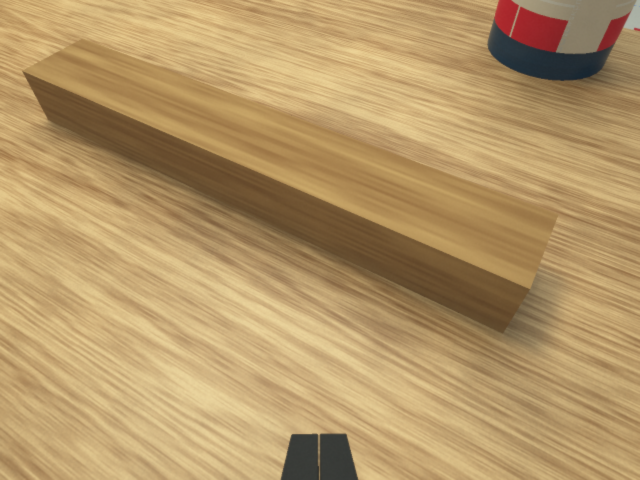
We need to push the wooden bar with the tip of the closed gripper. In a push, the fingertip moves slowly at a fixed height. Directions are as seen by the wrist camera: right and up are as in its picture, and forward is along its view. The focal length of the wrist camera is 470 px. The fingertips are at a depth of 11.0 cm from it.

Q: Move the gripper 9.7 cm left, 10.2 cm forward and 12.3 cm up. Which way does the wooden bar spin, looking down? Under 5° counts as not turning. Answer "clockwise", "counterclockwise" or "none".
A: clockwise

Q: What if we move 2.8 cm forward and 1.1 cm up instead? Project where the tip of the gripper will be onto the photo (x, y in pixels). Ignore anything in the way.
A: [319, 373]

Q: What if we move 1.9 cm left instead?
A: [236, 454]
